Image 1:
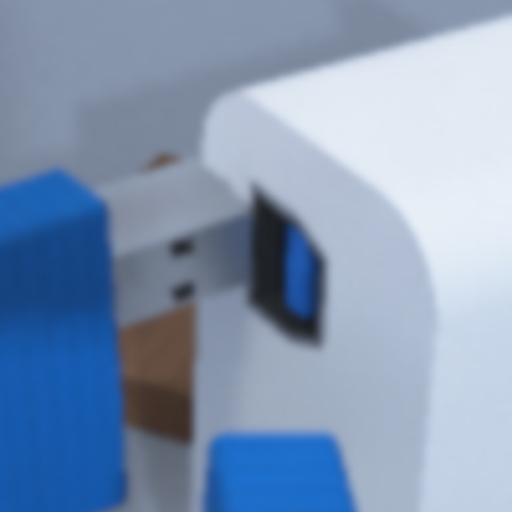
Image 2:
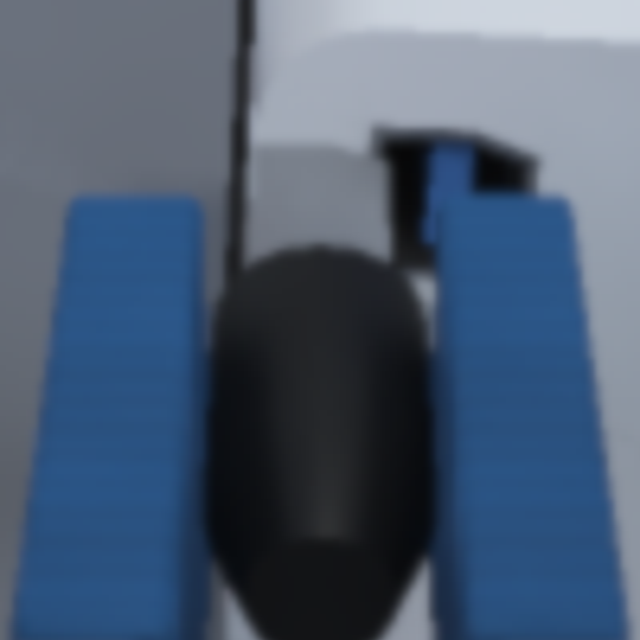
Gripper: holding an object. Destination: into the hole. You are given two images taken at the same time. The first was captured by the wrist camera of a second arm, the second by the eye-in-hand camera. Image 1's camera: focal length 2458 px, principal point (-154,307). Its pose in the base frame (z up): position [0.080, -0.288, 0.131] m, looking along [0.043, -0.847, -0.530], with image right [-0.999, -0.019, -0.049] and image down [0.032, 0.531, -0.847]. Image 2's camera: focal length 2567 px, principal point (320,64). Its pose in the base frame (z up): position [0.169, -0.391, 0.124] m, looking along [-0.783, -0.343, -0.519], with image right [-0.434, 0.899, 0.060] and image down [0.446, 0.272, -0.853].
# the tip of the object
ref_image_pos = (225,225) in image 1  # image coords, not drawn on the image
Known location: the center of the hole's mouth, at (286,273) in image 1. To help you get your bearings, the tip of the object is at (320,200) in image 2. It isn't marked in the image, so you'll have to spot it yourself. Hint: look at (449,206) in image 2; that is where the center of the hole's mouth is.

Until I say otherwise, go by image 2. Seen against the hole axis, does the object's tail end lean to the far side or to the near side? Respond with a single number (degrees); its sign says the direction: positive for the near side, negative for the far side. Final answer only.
-2
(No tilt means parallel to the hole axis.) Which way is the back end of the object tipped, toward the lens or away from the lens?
Away from the lens
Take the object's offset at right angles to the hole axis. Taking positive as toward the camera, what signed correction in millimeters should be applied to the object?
-1.0 mm
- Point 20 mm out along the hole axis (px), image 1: (28,351)
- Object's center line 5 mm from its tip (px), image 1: (164,246)
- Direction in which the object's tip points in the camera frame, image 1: [0.90, -0.30, 0.31]
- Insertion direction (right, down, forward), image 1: [0.91, -0.26, 0.33]
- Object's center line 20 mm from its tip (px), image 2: (320,444)
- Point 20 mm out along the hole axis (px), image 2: (468,436)
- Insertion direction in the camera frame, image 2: [0.00, -0.52, 0.85]
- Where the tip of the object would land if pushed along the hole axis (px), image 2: (319,197)
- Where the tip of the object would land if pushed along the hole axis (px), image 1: (229,224)
